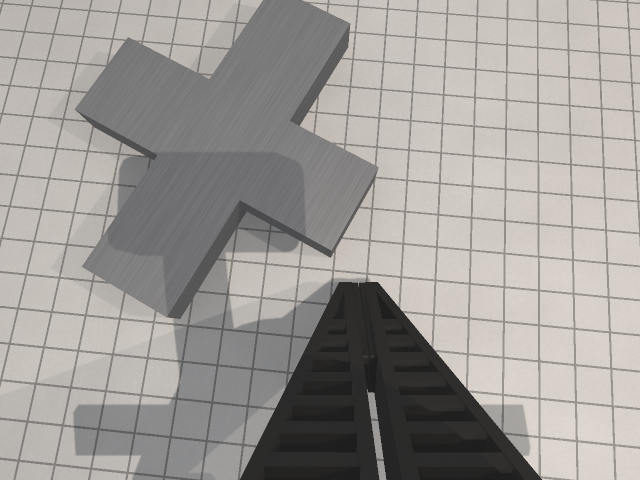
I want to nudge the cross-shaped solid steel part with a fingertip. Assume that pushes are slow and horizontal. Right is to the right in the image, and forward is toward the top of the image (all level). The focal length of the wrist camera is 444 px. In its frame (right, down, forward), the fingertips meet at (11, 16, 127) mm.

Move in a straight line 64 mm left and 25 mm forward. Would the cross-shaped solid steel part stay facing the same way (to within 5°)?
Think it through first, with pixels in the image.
The push goes from (357, 297) to (139, 214).
In the image, it goes mostly left.
The center of mass is at (228, 146).
The push's line passes below the center of mass.
Pushing left, below the center of mass, turns it clockwise.
Answer: No
